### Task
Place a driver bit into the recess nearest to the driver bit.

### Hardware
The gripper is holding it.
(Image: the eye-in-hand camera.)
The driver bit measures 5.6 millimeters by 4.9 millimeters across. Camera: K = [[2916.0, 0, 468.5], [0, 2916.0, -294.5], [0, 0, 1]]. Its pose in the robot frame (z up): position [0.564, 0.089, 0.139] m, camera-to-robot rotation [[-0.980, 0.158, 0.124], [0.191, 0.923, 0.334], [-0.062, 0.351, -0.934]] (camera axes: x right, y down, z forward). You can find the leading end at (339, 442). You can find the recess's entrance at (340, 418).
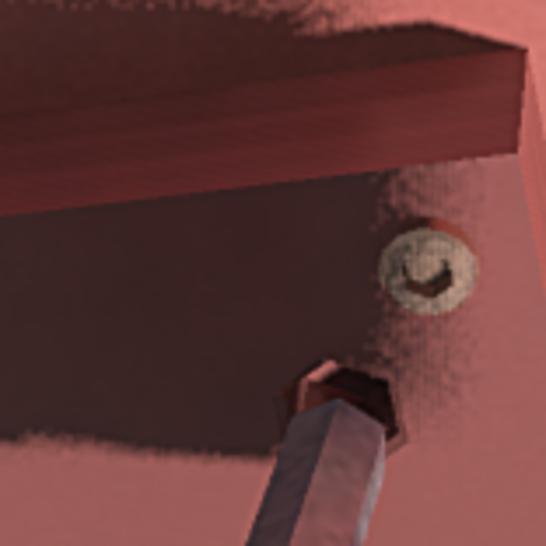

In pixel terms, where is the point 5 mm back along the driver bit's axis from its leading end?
(321, 497)

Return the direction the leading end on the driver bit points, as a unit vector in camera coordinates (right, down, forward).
[0.14, -0.32, 0.94]

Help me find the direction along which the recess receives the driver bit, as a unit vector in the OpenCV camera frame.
[0.06, -0.35, 0.93]

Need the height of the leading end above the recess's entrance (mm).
2.4 mm

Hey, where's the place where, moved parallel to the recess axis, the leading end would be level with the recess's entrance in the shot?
(344, 415)

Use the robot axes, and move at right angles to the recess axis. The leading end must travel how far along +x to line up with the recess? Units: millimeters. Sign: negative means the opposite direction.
+0.2

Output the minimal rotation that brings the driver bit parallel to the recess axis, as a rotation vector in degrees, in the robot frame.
[-3, -4, 0]

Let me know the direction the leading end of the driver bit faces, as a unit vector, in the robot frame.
[-0.07, 0.05, -1.00]

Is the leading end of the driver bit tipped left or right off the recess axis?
right

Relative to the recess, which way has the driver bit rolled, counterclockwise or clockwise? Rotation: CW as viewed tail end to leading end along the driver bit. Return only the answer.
clockwise

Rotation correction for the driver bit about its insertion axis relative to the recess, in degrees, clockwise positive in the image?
-12

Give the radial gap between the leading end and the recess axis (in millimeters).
0.3 mm
